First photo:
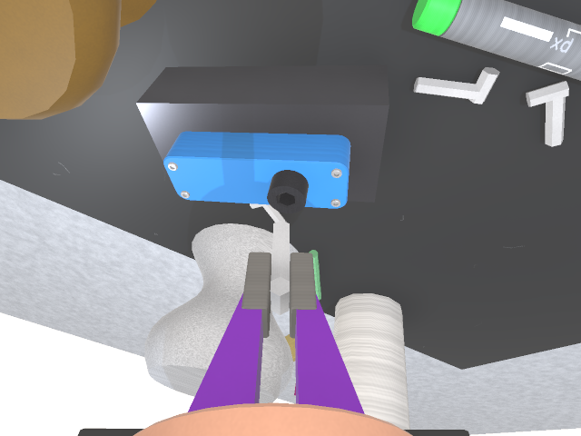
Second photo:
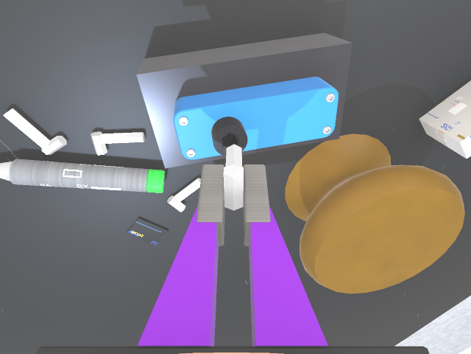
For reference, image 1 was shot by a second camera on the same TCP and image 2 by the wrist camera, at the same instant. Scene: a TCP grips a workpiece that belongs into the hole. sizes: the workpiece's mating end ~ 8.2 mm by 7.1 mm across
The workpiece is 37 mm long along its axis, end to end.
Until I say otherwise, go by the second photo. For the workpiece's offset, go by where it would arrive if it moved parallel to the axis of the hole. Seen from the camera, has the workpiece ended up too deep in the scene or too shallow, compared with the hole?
Too shallow

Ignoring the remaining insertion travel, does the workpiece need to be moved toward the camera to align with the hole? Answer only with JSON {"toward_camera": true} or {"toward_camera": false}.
{"toward_camera": false}

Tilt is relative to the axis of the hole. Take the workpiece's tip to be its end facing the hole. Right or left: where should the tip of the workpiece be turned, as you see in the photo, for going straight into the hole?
left

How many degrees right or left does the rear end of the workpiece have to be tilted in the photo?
9° right.
